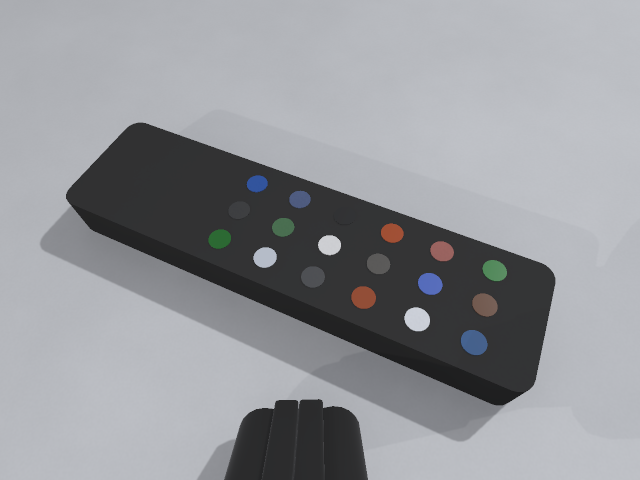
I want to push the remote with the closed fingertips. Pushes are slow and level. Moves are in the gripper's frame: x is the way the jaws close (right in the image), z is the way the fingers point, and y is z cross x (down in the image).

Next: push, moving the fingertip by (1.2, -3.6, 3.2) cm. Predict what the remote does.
It slides, and turns counterclockwise by about 20° (seen from above).

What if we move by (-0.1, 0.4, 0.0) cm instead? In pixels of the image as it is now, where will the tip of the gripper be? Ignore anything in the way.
(296, 442)
